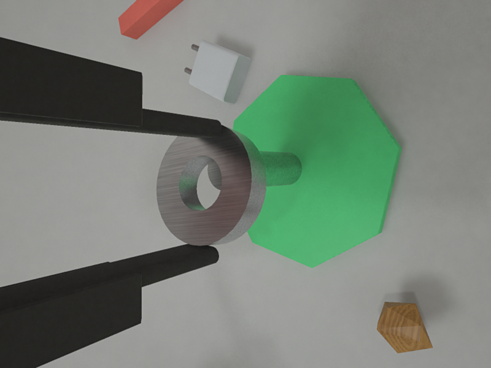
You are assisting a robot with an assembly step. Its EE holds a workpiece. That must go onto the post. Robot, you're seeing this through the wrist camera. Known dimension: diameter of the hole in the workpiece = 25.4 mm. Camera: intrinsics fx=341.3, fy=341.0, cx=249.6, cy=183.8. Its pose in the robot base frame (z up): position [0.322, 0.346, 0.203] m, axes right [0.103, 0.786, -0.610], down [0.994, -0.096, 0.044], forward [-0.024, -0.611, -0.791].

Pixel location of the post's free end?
(222, 169)

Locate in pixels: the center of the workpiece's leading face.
(216, 186)

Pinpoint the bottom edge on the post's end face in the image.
(223, 190)

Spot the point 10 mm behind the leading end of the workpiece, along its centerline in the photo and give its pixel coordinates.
(203, 183)

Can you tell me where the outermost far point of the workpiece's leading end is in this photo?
(175, 186)

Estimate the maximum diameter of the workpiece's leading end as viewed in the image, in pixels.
116

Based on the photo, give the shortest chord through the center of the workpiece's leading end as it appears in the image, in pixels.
91

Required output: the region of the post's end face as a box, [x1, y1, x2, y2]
[207, 148, 238, 190]

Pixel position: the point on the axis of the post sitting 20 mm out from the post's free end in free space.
(194, 170)

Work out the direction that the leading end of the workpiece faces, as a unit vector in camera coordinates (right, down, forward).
[0.54, 0.11, 0.84]

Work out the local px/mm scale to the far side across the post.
1.4

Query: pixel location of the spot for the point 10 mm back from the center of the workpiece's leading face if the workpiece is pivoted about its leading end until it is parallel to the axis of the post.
(201, 187)

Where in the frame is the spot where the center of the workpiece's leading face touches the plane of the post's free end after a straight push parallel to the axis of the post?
(232, 184)

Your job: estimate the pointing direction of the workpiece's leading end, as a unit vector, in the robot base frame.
[0.15, -0.10, -0.98]

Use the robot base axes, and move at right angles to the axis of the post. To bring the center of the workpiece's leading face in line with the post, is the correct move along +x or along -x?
-x

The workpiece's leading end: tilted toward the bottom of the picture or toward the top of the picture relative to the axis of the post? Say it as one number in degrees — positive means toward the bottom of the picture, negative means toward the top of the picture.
9.0

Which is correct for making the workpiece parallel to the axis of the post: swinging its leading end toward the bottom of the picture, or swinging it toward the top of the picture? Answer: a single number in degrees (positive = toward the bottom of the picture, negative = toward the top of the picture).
-9.0

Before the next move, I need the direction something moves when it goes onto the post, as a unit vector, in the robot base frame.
[0.00, 0.00, -1.00]

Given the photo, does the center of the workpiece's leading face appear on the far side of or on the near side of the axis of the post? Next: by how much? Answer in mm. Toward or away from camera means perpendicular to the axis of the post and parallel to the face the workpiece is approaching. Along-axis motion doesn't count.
6 mm to the near side

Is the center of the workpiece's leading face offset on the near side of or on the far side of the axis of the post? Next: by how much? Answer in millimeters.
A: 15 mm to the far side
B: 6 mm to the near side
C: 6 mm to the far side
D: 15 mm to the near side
B

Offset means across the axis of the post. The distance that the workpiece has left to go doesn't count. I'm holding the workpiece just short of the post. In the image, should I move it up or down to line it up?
up

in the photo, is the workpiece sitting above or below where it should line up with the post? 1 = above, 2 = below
2

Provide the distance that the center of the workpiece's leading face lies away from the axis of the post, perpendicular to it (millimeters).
10
